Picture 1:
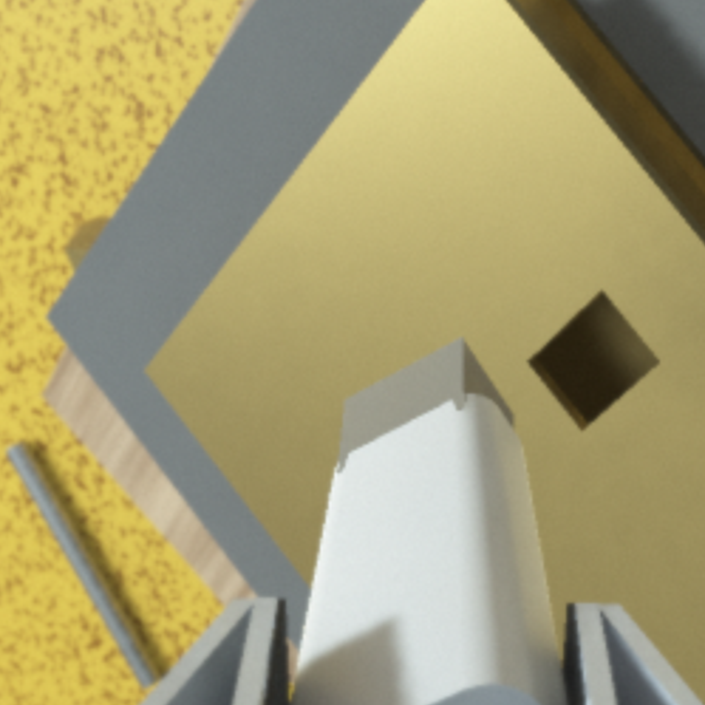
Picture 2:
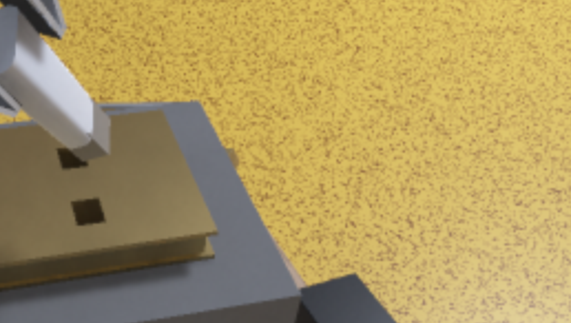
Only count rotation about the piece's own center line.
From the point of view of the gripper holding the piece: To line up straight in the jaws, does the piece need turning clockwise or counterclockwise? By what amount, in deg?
32° clockwise
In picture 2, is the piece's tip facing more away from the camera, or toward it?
away
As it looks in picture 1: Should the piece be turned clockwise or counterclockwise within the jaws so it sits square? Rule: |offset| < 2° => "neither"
clockwise
